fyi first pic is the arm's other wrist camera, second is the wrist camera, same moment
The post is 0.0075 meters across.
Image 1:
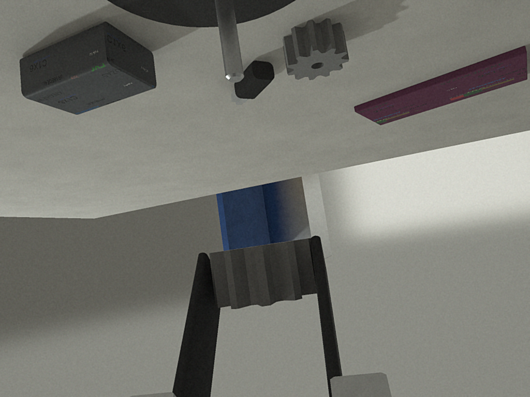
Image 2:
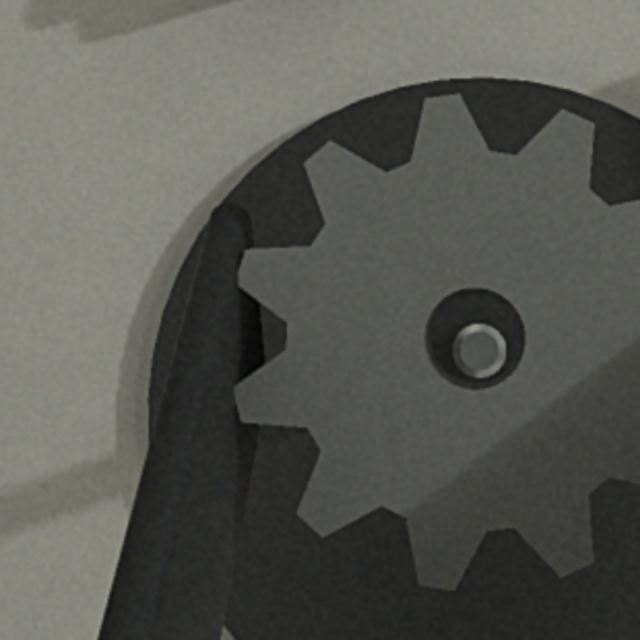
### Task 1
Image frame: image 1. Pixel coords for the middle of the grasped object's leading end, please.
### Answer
(260, 245)
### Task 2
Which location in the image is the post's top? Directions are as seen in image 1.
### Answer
(235, 79)
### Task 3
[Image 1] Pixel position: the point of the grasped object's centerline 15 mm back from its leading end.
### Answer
(266, 285)
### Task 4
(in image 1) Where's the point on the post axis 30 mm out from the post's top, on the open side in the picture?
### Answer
(245, 151)
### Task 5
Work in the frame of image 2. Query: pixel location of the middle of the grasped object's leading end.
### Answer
(475, 339)
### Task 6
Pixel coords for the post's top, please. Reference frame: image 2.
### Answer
(479, 350)
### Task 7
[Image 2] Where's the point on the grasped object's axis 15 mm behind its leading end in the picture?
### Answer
(474, 338)
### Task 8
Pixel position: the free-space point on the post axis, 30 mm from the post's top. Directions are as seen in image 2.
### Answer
(479, 351)
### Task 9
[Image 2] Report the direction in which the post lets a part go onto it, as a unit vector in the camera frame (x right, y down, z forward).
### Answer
[0.05, 0.10, 0.99]
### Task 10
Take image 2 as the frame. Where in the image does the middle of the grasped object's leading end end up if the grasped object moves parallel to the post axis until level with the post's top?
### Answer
(476, 341)
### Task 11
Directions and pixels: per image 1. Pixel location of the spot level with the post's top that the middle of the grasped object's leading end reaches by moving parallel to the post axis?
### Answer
(237, 80)
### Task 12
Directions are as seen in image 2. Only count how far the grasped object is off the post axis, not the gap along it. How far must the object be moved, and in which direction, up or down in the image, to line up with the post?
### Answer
1.3 mm down
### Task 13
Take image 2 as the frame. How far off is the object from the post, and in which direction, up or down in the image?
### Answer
1.3 mm up
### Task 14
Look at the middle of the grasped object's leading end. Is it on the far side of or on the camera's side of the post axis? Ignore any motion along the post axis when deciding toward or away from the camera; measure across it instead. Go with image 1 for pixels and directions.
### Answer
Far side
